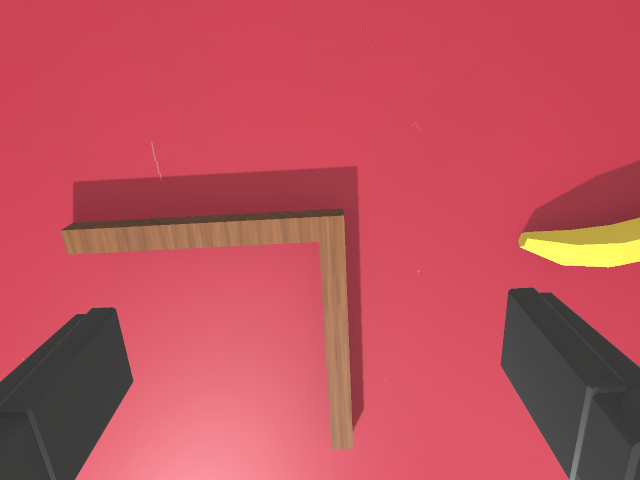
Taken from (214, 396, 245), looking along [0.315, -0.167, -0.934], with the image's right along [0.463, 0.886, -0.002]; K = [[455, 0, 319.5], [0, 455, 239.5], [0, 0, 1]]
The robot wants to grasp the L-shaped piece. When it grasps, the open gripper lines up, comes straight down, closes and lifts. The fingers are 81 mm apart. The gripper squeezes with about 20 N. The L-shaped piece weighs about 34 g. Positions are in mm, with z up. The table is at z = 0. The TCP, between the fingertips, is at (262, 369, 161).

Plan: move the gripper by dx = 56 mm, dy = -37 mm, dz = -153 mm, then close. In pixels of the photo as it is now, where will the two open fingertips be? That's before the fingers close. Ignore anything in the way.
(237, 292) and (376, 286)

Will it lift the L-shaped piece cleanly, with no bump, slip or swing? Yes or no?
Yes

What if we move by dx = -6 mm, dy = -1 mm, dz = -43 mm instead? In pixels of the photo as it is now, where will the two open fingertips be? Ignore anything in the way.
(168, 248) and (438, 235)

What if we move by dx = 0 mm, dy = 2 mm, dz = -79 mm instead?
(214, 223) and (430, 212)

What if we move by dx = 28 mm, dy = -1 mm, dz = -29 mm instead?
(220, 362) and (497, 350)
